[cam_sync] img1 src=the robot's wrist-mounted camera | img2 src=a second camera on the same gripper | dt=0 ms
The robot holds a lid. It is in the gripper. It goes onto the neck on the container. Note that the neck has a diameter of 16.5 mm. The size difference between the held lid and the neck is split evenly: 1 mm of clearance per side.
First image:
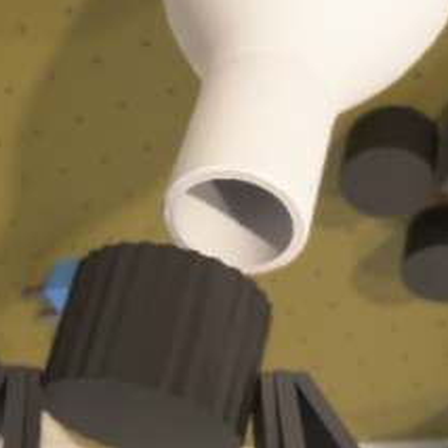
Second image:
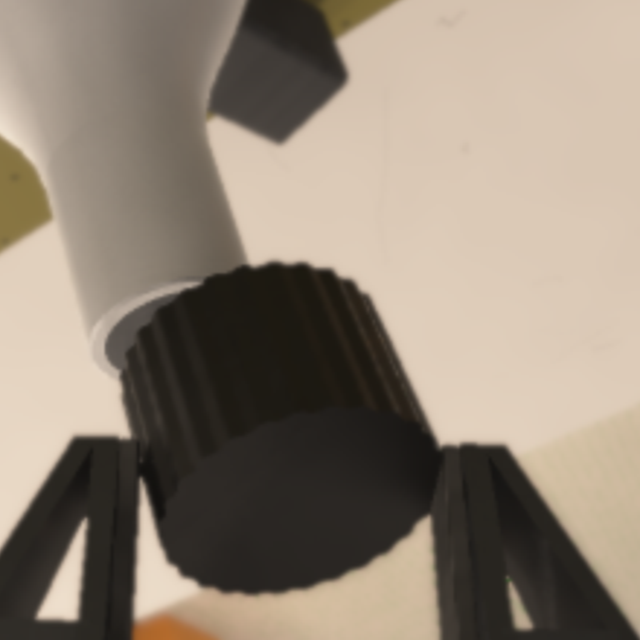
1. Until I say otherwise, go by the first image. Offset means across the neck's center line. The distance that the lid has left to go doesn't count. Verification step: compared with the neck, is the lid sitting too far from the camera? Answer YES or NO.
YES
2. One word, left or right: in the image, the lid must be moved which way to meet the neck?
right
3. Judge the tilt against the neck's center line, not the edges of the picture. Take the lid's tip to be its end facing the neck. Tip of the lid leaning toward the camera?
Yes
